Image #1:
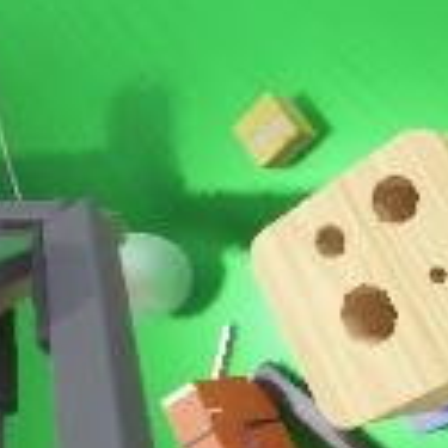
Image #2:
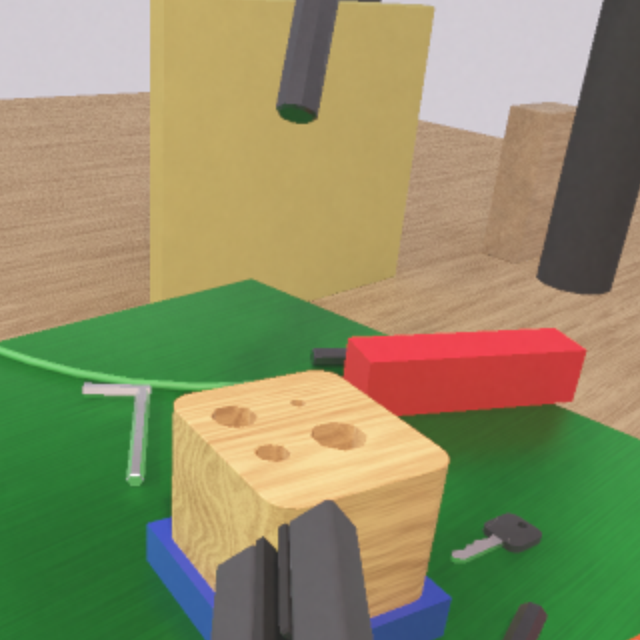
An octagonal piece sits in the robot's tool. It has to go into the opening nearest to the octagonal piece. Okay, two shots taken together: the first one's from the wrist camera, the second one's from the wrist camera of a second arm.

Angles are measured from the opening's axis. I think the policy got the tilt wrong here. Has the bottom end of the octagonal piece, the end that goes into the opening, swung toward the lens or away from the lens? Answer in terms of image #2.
toward
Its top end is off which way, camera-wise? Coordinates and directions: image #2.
Away from the camera.
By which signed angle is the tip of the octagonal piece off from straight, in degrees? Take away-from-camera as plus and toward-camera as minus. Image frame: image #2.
-32°
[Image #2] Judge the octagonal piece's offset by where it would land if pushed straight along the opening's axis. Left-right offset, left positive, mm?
1.2 mm
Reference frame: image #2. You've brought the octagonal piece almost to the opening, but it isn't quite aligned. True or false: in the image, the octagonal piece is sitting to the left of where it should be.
True
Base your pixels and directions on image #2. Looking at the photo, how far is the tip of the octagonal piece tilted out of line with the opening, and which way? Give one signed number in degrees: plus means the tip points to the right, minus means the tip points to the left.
-6°
